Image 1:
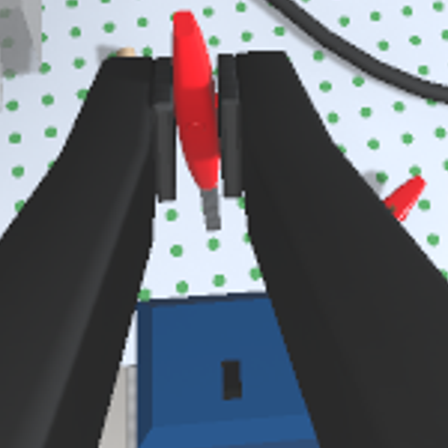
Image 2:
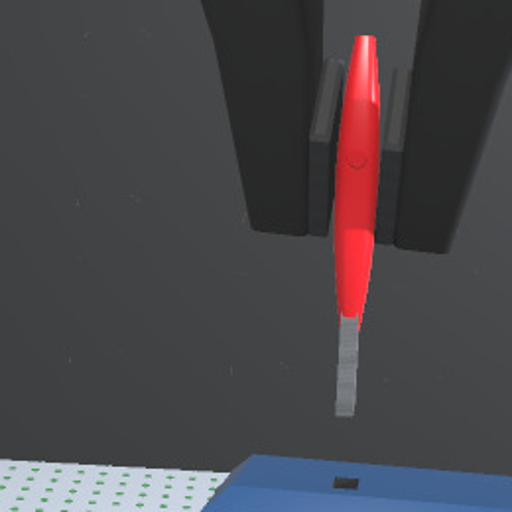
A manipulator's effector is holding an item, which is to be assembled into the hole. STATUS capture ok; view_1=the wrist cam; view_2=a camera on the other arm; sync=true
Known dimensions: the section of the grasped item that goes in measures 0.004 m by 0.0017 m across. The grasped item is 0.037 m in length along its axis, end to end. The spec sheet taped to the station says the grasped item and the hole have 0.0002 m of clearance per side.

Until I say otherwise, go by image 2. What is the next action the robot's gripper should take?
Swing the item's tail end 2 degrees right, pivoting on its leading end. Move the item 0.6 mm right and 18.4 mm toward the camera. Then guide it straight in.

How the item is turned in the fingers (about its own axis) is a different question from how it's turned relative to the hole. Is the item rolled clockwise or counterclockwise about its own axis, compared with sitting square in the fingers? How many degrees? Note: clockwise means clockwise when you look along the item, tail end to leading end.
0 degrees
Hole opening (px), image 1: [231, 379]
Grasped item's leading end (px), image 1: [213, 216]
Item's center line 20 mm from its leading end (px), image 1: [198, 121]
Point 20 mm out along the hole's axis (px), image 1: [226, 296]
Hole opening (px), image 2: [345, 483]
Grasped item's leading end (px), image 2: [345, 413]
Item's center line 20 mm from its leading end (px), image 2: [356, 208]
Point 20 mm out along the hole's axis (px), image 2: [368, 237]
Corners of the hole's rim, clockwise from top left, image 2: [334, 476], [359, 478], [357, 489], [331, 487]
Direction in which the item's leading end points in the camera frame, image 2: [-0.05, 1.00, 0.01]
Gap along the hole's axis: 3.0 mm
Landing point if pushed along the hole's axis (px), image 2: [342, 443]
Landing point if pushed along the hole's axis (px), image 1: [214, 228]
